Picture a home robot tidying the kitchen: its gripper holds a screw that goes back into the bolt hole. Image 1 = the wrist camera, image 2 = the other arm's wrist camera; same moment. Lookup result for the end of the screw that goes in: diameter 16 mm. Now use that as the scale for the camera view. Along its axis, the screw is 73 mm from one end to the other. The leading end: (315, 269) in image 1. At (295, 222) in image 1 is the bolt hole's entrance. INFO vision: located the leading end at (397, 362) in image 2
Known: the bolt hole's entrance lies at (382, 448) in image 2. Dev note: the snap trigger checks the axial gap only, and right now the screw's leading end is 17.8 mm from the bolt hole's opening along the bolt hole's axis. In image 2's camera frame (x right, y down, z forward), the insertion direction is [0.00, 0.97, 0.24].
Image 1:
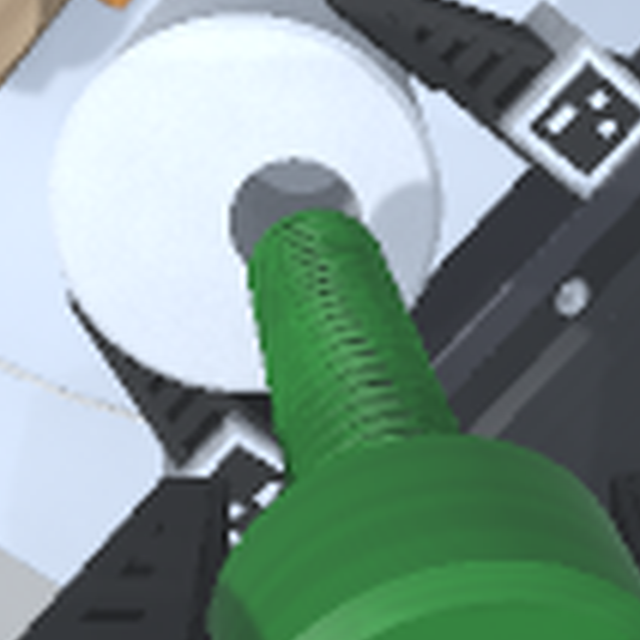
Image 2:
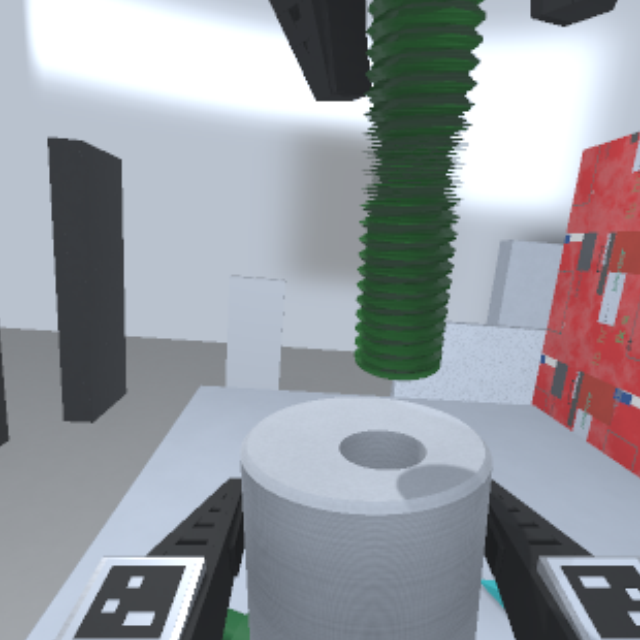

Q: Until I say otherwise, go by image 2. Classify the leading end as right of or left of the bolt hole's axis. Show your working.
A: Leading end at (397, 362), bolt hole at (382, 448)
Gap along the axis ≈ 17.8 mm
Pushed straight in, it lands at (393, 452)
Its miss has a component of 11.4 px right
Scale that way ≈ 5.24 px/mm
Offset = 11.4 / 5.24 = 2.2 mm
Answer: right
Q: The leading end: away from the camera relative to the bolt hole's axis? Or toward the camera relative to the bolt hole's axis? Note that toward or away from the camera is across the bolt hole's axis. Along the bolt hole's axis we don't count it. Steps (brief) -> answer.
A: Image 2: leading end at (397, 362), bolt hole at (382, 448)
Image 1: leading end at (315, 269), bolt hole at (295, 222)
Let g be the gap along the axis, d the offset away from image 2's camera, and s the offset to the right in image 2
s ≈ 2.2 mm
In image 2 it looks 15.3 mm out along the axis: 0.9 g + 0.44 d - 0.01 s = 15.3
In image 1 it looks 5.2 mm out along the axis: 0.31 g - 0.67 d - 0.67 s = 5.2
Solving: g = 17.9 mm, d = -1.7 mm
Answer: toward
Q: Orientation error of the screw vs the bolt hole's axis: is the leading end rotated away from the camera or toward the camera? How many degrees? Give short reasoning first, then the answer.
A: Leading end at (397, 362)
50 mm back along its center line: (424, 30)
If it were straight, that would be at (408, 49)
The difference has a component of 23.4 px toward the camera
At about 3.05 px/mm, that's 23.4 / 3.05 = 7.7 mm
Its tail end leans asin(7.7 / 50) = 9° that way, so its leading end points away from the camera
Answer: away, 9°
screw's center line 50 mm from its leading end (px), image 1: (399, 546)
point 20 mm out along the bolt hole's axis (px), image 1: (292, 278)
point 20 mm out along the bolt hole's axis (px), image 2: (385, 348)
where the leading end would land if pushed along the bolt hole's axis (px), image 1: (316, 220)
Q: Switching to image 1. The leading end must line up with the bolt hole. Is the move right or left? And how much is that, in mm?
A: left, 2.7 mm
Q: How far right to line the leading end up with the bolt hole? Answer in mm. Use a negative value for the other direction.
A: -2.7
